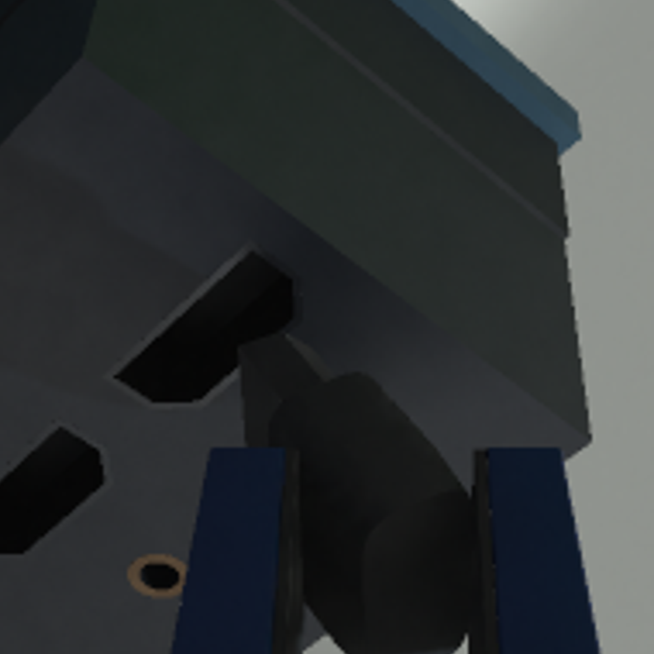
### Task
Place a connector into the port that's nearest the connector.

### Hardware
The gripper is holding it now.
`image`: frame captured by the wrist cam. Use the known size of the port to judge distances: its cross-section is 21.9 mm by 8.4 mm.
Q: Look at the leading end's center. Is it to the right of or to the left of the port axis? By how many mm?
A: Right, 7.1 mm

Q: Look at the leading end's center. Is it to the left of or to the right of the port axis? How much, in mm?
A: Right, 7.1 mm

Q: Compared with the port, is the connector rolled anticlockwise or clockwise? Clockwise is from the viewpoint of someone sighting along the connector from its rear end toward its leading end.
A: Anticlockwise

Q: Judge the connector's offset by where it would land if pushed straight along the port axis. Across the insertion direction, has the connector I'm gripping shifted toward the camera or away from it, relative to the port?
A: It has shifted away from the camera.

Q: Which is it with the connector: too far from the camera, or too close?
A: Too far from the camera, 4.3 mm.

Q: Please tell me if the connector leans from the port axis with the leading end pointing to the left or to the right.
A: Left

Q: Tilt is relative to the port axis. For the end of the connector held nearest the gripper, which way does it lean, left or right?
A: right

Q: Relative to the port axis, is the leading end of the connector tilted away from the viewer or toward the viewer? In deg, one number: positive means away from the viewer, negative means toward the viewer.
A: 5

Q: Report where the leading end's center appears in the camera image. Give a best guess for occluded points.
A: [278, 416]

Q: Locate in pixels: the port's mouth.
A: [213, 337]

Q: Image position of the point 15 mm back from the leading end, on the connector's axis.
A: [350, 506]

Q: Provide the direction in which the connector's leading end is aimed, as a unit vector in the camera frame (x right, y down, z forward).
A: [-0.50, -0.57, 0.66]

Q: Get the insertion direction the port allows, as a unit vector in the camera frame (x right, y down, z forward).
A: [0.00, -0.66, 0.75]

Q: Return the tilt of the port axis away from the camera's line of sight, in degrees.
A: 39°

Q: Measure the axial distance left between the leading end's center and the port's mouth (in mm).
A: 6.0 mm

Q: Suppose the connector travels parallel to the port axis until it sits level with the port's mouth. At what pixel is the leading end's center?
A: [280, 377]

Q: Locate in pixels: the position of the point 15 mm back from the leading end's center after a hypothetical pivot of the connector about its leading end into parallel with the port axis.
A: [270, 522]
